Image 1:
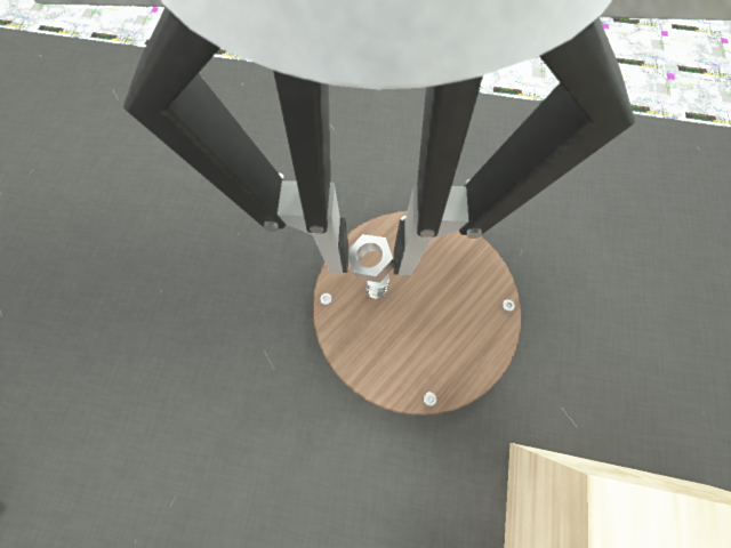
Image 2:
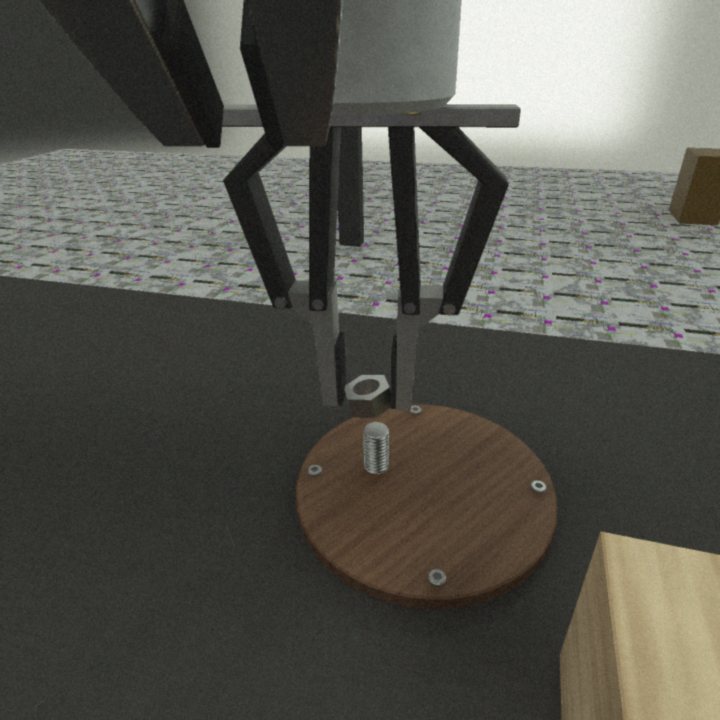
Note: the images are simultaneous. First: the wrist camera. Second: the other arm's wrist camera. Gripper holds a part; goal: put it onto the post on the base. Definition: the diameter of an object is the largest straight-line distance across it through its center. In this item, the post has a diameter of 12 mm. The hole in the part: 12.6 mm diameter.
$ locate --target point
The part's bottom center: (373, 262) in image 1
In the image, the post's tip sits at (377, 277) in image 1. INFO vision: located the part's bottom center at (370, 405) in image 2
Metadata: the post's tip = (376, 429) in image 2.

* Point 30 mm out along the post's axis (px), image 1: (380, 256)
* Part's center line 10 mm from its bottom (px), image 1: (369, 255)
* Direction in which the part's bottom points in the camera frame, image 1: [0.20, 0.33, 0.92]
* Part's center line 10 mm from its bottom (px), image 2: (366, 387)
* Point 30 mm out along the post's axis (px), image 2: (375, 375)
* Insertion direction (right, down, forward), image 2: [0.01, 0.85, 0.52]
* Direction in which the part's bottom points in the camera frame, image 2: [0.21, 0.85, 0.48]
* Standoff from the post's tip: 11 mm
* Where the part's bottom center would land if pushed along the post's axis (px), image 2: (371, 423)
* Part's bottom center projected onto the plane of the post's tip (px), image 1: (372, 270)
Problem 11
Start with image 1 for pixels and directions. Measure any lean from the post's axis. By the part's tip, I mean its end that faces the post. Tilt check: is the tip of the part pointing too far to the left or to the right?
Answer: right
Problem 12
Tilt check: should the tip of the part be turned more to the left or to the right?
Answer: left
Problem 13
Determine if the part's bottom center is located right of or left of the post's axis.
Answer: Left
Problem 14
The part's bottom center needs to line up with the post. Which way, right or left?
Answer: Right
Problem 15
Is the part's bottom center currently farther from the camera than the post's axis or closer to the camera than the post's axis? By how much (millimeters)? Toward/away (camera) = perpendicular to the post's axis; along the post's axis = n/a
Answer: 4 mm farther
